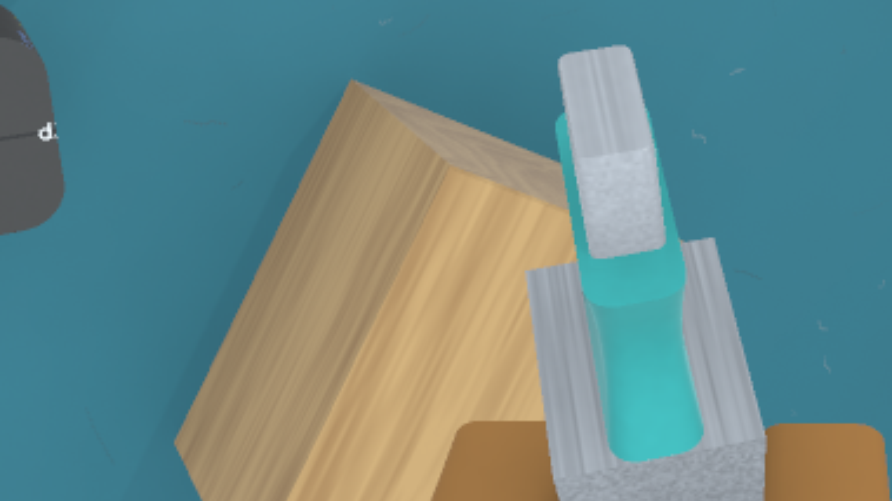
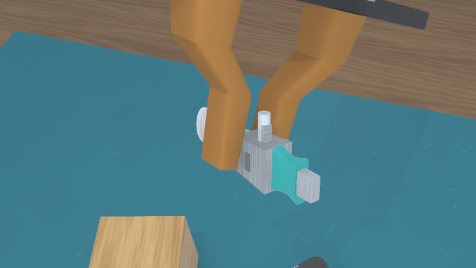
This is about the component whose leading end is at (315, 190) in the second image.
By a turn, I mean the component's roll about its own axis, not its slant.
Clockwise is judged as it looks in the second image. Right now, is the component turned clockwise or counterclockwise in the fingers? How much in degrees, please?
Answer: Counterclockwise, 15.1°
